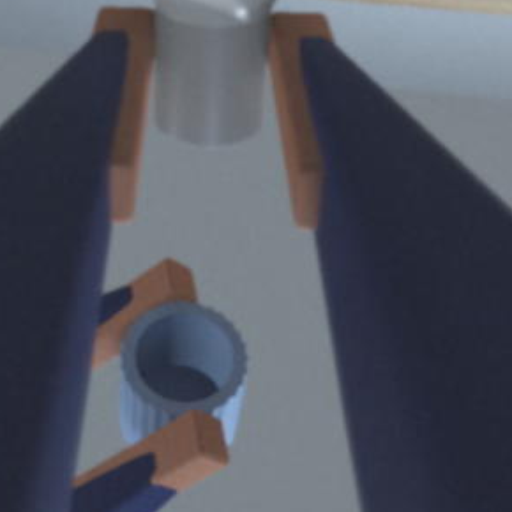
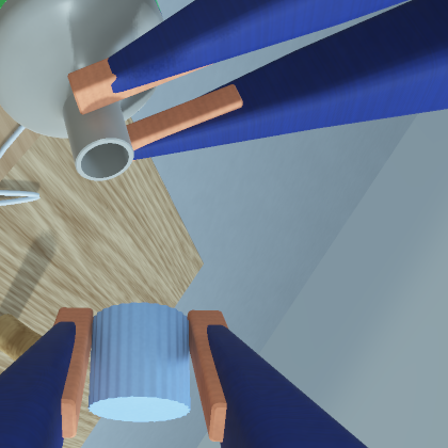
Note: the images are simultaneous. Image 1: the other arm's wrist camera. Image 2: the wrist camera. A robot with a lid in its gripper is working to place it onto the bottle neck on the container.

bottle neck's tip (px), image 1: [208, 119]
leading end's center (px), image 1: [184, 356]
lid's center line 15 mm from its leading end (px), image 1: [179, 400]
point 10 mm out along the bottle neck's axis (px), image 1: [205, 177]
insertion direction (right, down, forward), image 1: [0.02, -0.89, -0.46]
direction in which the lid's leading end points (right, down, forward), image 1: [0.05, -0.74, -0.67]
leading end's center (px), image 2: [140, 322]
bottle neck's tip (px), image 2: [104, 161]
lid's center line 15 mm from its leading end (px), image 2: [139, 386]
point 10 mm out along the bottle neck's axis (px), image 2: [113, 192]
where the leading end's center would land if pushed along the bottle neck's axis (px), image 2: [96, 157]
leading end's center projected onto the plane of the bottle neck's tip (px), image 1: [192, 112]
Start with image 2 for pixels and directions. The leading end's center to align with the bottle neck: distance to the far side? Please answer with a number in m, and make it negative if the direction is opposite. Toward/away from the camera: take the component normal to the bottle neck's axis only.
0.0022
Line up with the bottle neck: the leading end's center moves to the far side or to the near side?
far side
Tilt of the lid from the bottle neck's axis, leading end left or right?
right
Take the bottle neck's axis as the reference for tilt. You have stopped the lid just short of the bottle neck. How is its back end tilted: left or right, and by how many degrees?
Left, 14°
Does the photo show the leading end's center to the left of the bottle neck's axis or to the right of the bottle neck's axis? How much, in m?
0.0019 m left
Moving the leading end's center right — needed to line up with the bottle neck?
yes
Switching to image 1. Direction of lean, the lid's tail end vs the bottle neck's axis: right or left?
left
